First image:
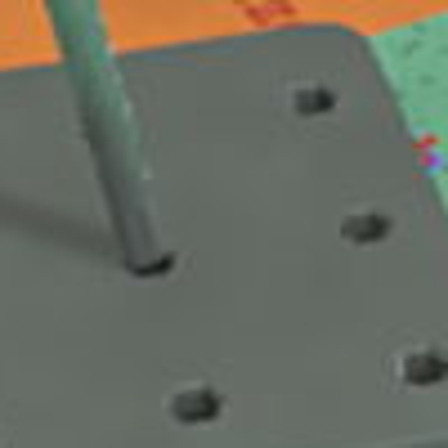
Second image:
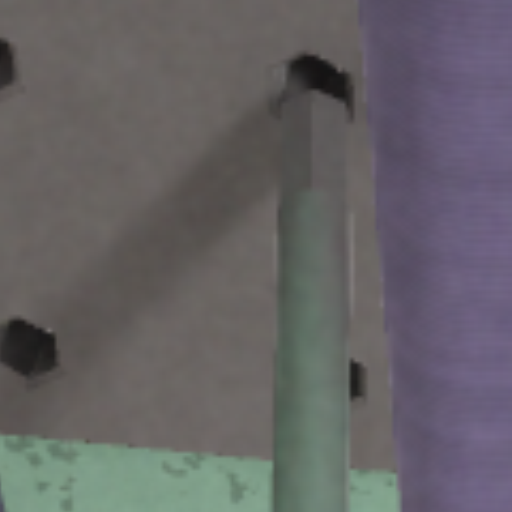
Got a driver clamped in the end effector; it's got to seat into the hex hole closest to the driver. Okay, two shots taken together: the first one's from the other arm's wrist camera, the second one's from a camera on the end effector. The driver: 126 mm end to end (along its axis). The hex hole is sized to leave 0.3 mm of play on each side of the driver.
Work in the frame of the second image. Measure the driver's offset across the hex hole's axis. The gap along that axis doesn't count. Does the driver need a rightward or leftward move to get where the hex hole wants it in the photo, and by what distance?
Leftward, 1 mm
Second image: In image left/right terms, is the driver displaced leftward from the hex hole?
No
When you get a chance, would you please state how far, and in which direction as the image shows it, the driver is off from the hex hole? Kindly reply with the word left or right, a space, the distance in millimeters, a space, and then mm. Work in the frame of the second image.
right 1 mm
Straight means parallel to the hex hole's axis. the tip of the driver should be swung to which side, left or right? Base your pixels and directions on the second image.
right
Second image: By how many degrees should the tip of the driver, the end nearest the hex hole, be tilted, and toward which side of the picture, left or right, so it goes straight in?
11.4° to the right
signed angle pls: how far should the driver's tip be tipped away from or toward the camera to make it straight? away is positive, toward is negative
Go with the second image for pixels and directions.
+8.7°
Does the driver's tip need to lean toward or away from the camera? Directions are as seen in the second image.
It needs to lean away from the camera.
